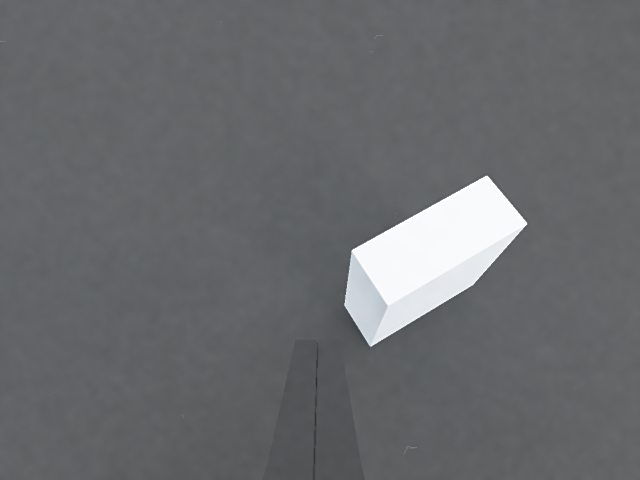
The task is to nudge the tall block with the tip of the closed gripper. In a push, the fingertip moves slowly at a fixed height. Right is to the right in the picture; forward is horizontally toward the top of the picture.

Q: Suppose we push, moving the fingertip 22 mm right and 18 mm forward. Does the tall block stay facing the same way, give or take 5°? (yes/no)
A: yes
